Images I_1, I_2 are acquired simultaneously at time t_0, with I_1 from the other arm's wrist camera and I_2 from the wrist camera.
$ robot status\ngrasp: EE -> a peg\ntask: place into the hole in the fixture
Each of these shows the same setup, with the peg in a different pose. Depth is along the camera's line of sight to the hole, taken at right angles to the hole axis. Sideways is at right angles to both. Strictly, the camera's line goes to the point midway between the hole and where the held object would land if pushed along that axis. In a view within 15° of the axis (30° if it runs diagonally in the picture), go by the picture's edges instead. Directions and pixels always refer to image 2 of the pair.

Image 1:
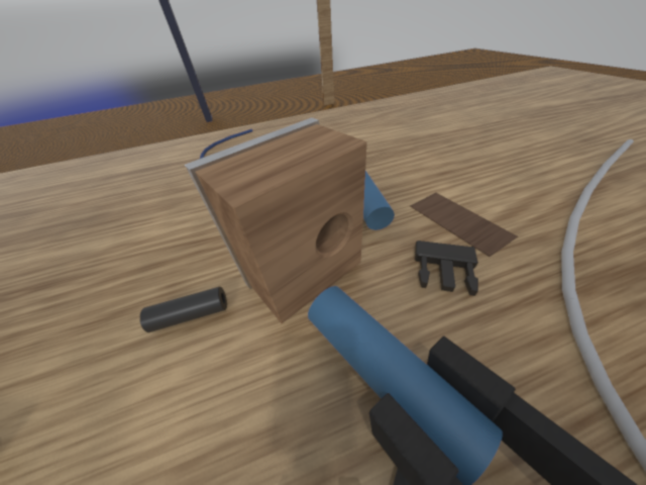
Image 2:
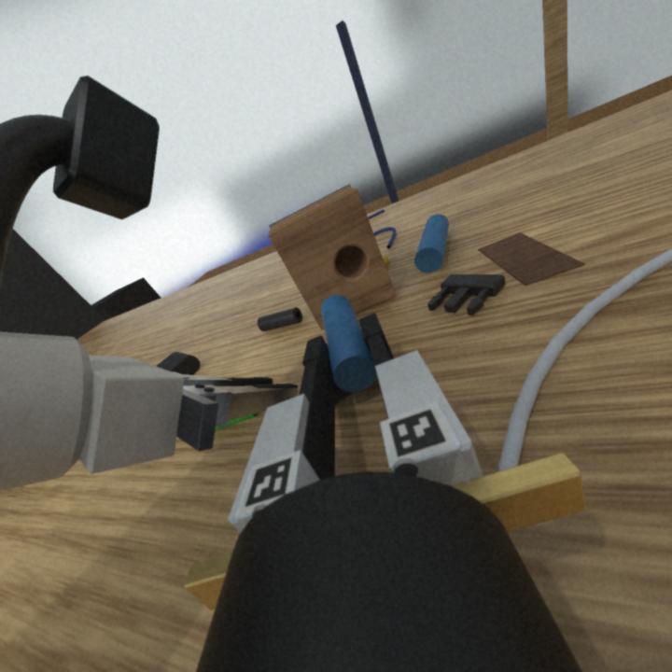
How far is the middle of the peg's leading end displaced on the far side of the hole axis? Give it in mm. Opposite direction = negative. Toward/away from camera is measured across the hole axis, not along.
23.1
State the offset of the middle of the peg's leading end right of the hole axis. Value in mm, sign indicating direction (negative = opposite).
-25.4
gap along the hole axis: 18.2 mm

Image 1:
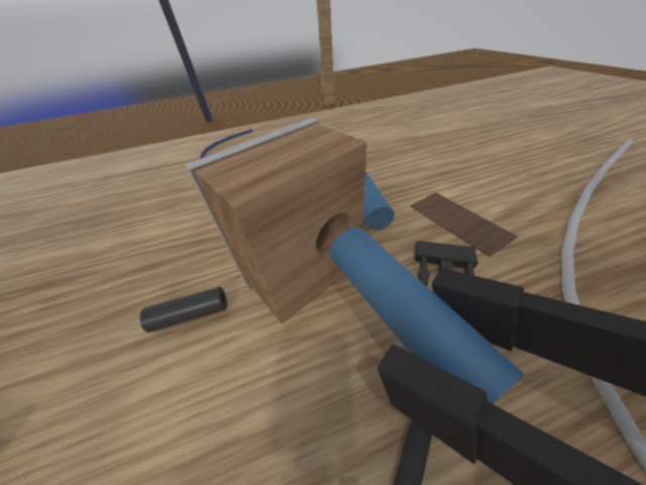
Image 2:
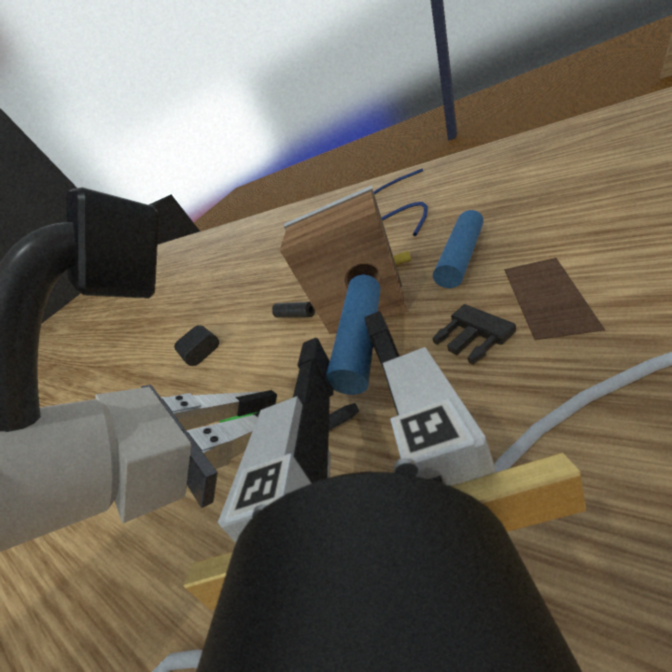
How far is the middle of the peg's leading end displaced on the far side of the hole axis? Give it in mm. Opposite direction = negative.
0.1
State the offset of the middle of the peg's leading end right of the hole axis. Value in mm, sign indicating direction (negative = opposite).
-0.2
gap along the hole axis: 10.9 mm

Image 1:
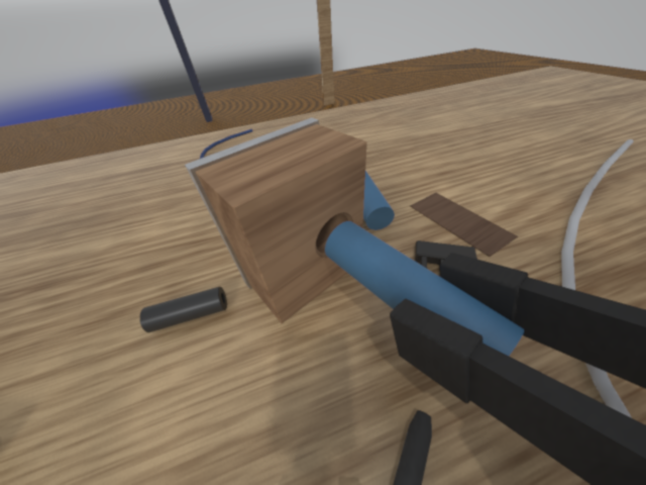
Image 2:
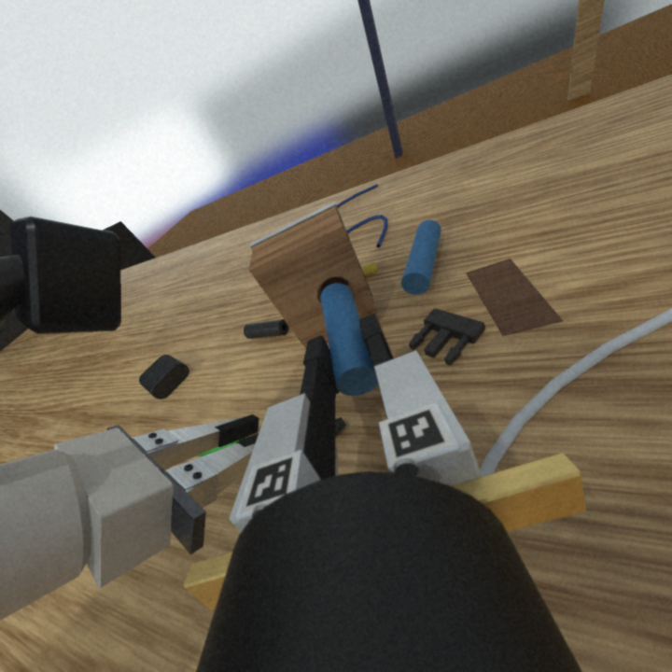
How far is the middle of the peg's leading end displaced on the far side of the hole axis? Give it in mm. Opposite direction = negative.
-0.4
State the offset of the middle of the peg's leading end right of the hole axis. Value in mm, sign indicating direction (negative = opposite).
-0.6
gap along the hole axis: 5.4 mm

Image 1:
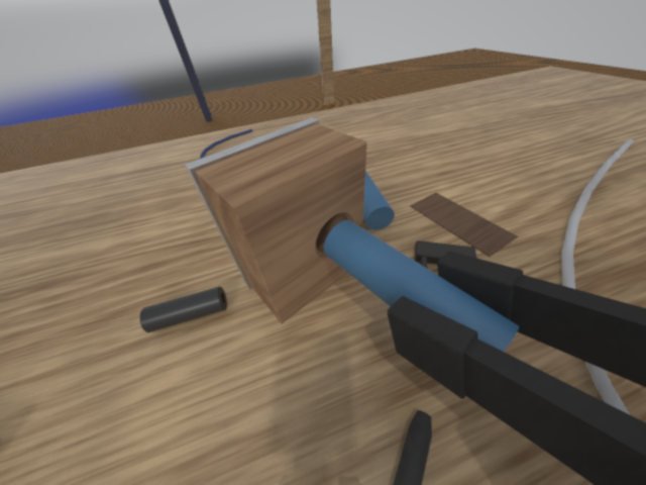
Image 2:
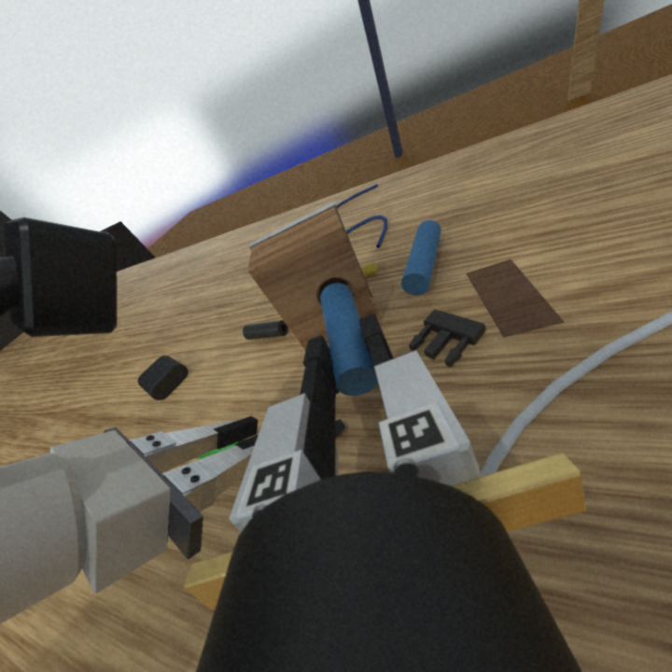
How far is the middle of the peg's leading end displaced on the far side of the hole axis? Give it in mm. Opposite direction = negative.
0.0
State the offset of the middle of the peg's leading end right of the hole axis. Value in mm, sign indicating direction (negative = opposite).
0.0
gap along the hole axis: 3.8 mm
